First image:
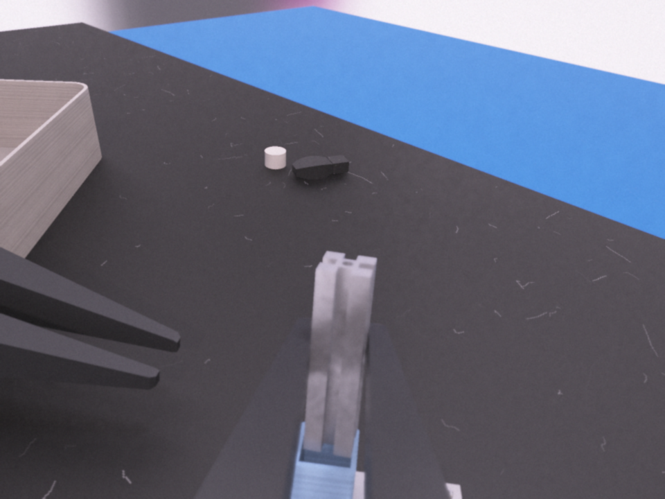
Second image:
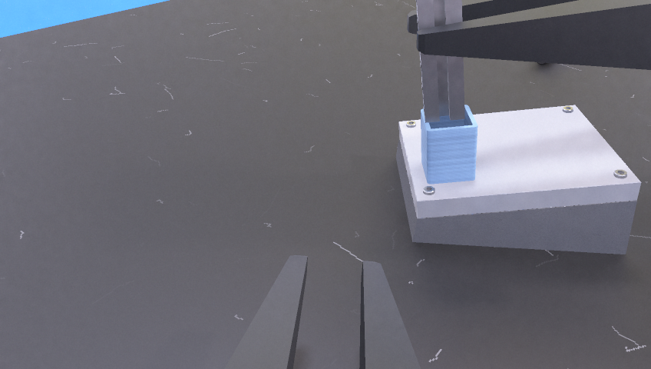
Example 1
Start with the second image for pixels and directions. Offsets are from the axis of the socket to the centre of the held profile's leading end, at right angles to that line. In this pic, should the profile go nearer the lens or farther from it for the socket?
Nearer
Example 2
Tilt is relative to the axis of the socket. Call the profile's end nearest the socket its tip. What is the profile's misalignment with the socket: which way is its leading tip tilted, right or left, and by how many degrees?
Right, 3 degrees
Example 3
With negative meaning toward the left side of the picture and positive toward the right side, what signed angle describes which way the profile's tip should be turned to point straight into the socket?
-3°
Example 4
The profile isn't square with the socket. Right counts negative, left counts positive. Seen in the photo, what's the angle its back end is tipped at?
3°
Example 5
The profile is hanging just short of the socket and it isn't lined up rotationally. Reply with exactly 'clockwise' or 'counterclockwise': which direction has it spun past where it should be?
clockwise
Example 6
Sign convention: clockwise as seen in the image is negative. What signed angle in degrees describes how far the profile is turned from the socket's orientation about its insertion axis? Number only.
-5
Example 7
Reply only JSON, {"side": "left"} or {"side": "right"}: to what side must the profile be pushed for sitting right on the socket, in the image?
{"side": "right"}
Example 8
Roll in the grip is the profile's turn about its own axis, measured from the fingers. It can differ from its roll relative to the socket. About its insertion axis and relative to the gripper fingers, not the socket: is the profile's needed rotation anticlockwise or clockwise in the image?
anticlockwise
